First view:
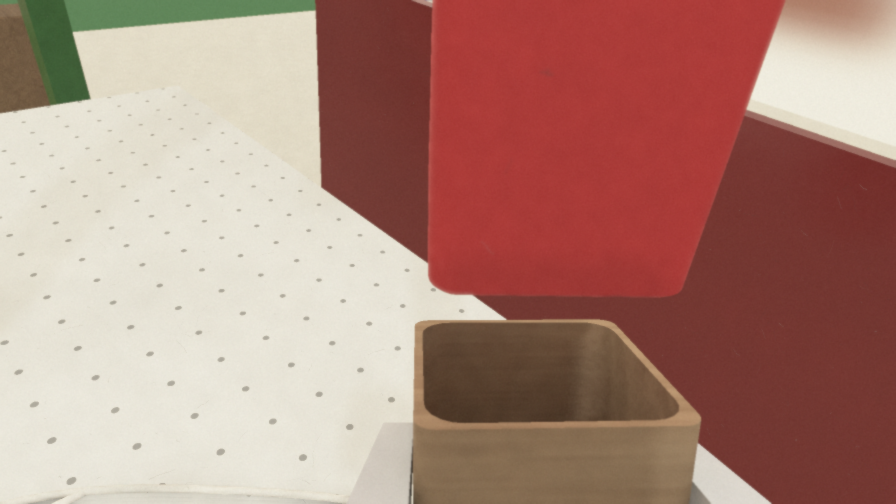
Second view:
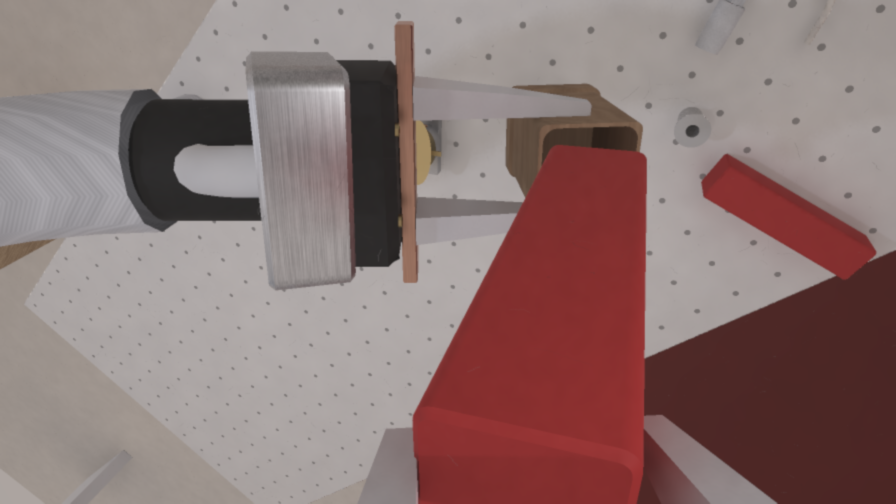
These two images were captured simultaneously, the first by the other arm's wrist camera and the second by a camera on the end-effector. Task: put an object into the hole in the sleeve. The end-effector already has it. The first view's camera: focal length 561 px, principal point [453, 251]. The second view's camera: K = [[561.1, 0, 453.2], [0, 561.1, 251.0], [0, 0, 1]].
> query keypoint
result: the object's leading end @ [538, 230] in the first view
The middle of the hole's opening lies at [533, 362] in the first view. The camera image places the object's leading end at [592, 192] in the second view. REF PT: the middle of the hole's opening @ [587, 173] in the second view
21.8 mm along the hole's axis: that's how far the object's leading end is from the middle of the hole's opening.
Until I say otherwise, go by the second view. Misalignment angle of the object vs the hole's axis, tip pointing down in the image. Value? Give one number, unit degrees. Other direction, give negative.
-1

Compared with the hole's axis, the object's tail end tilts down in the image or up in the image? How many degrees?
Down, 1 degree

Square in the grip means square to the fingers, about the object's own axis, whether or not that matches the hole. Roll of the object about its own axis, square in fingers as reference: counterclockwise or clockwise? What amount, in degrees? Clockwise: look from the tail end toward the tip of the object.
0 degrees

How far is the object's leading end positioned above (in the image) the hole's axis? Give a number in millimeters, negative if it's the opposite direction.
1.3

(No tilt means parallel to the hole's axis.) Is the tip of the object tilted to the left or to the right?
The tip is tilted to the right.

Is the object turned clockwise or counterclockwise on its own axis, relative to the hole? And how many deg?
Clockwise, 1 degree
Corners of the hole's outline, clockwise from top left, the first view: [422, 322], [606, 322], [693, 419], [424, 423]
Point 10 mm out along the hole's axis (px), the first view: [537, 301]
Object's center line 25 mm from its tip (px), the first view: [568, 43]
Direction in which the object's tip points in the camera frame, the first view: [-0.05, 0.82, 0.57]
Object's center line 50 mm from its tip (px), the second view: [575, 262]
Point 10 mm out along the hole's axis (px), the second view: [595, 183]
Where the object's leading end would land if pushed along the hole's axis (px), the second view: [575, 170]
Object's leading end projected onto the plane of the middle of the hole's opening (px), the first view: [530, 376]

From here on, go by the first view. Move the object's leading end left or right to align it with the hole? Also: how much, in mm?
Right, 0.4 mm

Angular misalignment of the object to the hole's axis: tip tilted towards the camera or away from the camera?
Away

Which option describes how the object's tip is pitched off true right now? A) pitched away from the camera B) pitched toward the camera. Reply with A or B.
A
